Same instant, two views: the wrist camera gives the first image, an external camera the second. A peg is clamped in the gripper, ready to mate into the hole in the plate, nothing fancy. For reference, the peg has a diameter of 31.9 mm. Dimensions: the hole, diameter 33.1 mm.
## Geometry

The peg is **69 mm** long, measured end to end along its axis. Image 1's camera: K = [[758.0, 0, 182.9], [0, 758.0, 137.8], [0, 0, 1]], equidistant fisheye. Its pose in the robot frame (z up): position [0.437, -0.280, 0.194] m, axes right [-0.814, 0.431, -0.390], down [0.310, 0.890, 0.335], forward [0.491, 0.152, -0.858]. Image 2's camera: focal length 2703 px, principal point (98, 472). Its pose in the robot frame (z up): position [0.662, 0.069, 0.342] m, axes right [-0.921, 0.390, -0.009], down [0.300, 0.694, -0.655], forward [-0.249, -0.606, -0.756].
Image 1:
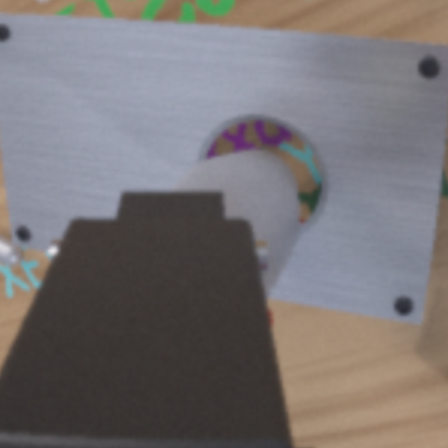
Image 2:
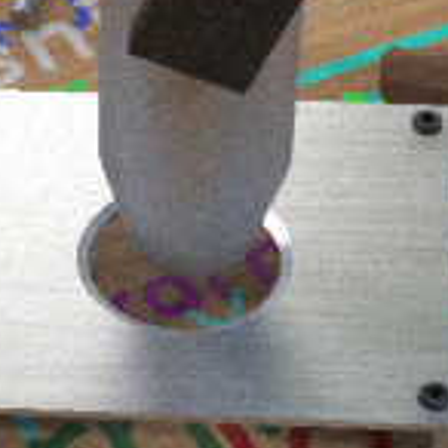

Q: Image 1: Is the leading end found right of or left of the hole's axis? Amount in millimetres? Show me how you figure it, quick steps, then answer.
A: Leading end at (258, 187), hole at (260, 180)
Gap along the axis ≈ 5.0 mm
Pushed straight in, it lands at (264, 179)
Its miss has a component of 3.5 px right
Scale that way ≈ 3.63 px/mm
Offset = 3.5 / 3.63 = 1.0 mm
Answer: 1.0 mm right
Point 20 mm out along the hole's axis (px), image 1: (235, 212)
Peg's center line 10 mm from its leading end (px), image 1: (246, 202)
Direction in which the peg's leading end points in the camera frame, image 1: [0.38, -0.34, 0.86]
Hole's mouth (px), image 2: (184, 256)
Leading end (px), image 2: (191, 234)
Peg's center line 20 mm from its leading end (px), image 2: (195, 145)
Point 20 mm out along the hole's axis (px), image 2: (186, 169)
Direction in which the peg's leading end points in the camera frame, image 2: [-0.01, 0.66, 0.76]
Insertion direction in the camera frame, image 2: [0.01, 0.65, 0.76]
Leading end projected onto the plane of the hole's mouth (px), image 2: (190, 255)
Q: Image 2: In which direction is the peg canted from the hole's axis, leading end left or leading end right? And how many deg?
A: 1° left
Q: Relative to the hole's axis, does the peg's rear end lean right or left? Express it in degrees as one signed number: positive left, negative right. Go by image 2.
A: -1
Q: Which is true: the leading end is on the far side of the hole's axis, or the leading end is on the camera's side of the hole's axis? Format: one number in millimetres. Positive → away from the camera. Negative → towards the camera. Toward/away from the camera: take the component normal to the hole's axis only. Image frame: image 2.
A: 0.4
